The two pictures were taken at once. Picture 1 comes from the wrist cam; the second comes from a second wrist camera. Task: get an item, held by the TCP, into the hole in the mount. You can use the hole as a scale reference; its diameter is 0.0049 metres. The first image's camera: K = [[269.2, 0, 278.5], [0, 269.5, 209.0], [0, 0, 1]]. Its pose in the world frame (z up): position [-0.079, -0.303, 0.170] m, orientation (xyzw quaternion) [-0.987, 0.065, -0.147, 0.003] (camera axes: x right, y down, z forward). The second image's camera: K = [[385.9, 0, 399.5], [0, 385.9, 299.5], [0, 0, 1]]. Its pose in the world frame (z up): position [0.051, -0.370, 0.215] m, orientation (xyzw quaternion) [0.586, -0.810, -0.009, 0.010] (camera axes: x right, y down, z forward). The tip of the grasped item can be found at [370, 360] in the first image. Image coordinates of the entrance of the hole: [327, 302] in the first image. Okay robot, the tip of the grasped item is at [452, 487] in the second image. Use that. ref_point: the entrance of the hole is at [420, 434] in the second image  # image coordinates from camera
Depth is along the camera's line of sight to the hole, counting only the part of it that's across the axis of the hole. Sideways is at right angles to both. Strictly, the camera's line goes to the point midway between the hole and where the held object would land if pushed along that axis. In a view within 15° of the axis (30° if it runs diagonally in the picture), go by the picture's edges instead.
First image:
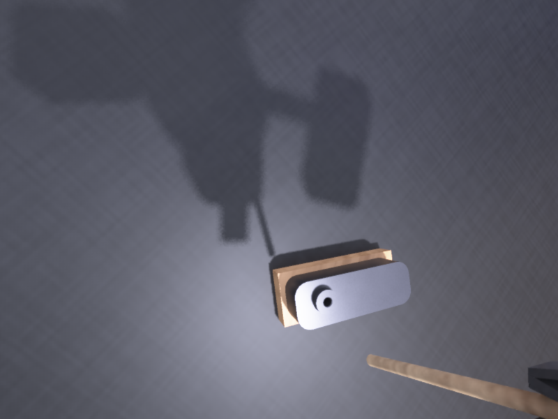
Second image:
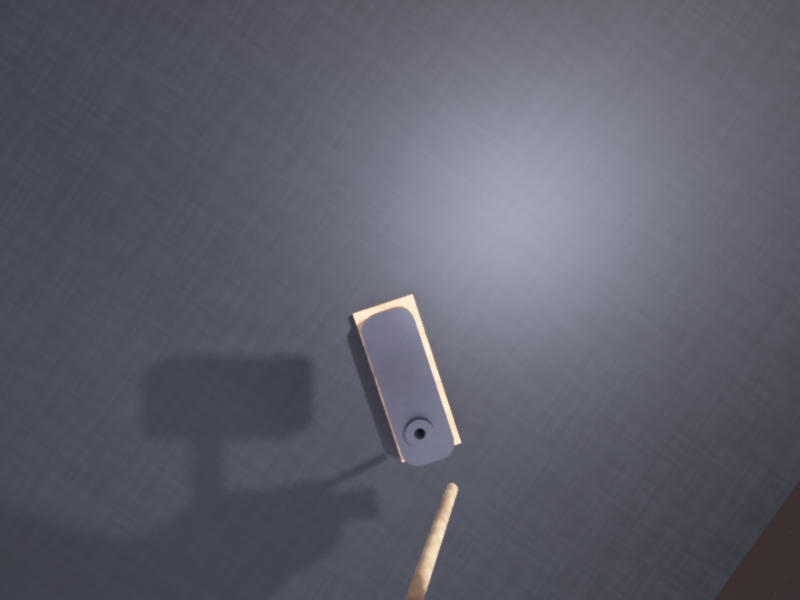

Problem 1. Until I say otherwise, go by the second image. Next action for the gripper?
Tilt the item's back end 19° right, pivoting on its tip. Shift the item 8.2 mm left and 4.6 mm towards the camera. Then push it straight in.
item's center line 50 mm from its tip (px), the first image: [505, 396]
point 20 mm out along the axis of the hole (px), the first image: [347, 315]
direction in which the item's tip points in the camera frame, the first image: [-0.29, 0.34, 0.89]
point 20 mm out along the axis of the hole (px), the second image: [422, 451]
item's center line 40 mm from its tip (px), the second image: [424, 569]
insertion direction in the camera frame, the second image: [-0.01, -0.03, 1.00]
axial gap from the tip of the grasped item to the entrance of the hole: 44.1 mm
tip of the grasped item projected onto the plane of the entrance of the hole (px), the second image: [439, 439]
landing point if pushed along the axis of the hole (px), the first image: [320, 318]
